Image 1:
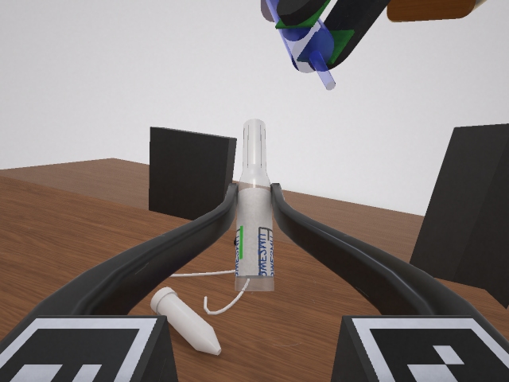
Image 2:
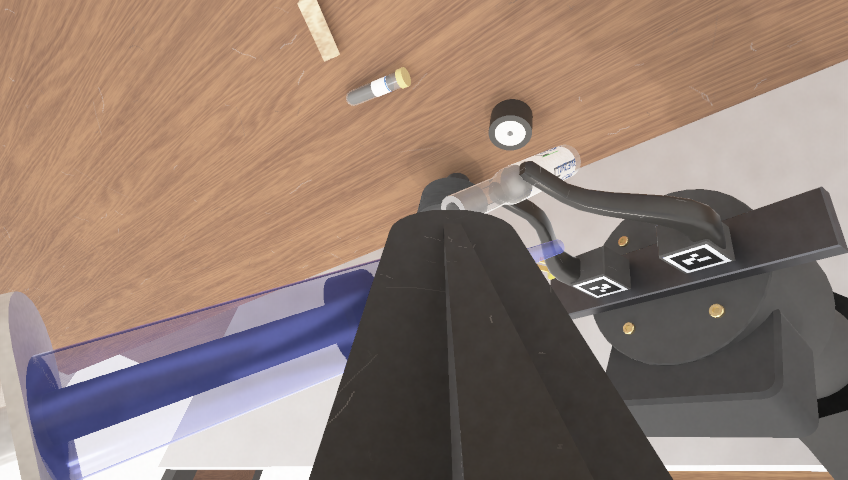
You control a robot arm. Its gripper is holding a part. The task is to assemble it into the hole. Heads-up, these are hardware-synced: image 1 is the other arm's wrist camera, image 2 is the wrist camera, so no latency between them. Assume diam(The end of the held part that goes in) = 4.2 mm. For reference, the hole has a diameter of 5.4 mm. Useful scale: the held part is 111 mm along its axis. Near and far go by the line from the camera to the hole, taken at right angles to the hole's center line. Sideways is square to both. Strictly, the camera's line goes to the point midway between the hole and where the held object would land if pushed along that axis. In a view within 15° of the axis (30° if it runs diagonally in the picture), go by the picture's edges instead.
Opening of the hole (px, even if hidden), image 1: [254, 126]
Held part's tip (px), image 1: [330, 85]
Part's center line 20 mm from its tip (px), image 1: [314, 55]
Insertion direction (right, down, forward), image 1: [0.00, 0.91, -0.41]
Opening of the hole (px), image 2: [453, 211]
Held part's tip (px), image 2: [558, 246]
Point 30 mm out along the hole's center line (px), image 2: [370, 248]
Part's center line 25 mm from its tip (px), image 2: [475, 274]
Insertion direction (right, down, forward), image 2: [0.70, -0.33, 0.63]
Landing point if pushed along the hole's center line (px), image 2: [559, 245]
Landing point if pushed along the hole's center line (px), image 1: [331, 87]
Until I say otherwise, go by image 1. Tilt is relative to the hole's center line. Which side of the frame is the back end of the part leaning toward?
Left
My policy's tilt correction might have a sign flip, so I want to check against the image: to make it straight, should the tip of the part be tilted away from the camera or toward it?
The tip should be tilted away from the camera.
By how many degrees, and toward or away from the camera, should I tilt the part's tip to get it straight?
8 degrees, away from the camera.
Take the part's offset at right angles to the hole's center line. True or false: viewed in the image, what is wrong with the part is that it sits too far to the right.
True
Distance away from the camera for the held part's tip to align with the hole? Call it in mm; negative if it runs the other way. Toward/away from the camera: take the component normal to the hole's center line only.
15.2
